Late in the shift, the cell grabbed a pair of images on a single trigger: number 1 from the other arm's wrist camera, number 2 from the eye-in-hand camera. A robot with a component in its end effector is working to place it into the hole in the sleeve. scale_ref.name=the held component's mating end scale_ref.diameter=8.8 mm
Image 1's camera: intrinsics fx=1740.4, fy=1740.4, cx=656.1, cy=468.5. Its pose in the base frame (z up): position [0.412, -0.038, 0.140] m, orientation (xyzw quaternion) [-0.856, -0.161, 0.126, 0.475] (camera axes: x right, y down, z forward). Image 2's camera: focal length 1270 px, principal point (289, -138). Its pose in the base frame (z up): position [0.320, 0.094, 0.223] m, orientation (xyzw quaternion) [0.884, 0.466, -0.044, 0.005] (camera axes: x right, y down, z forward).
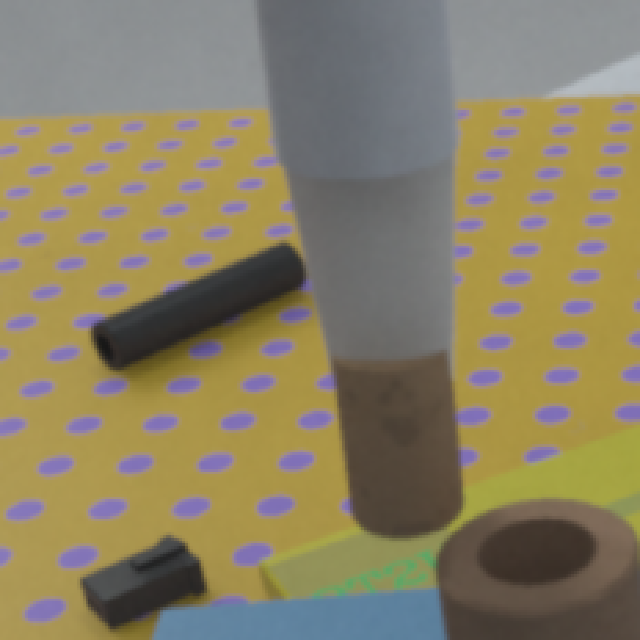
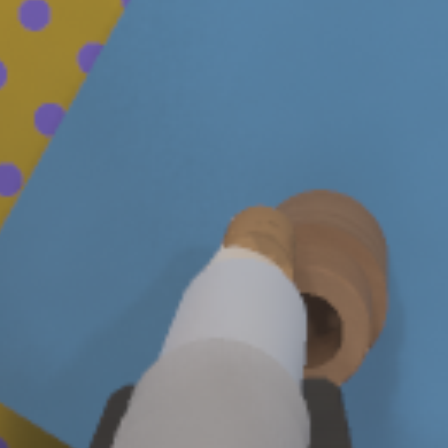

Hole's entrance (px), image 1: (537, 550)
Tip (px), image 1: (408, 510)
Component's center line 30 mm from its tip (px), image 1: (367, 140)
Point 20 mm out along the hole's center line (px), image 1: (508, 309)
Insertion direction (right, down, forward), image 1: [0.06, 0.85, 0.52]
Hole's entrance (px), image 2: (306, 331)
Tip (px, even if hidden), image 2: (260, 241)
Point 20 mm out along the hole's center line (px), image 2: (293, 394)
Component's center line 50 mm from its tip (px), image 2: (222, 407)
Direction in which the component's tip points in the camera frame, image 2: [0.04, 0.03, 1.00]
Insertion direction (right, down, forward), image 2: [0.08, 0.03, 1.00]
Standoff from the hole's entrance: 0 mm
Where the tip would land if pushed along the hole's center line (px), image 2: (261, 240)
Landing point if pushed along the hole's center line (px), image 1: (409, 513)
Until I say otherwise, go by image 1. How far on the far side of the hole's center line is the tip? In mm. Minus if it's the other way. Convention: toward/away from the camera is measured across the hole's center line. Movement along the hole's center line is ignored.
8
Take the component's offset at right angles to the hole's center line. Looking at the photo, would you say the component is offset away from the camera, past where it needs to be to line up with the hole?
Yes
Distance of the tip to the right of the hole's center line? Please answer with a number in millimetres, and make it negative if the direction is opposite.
-9
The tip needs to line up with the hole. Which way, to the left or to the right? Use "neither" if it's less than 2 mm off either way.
Right
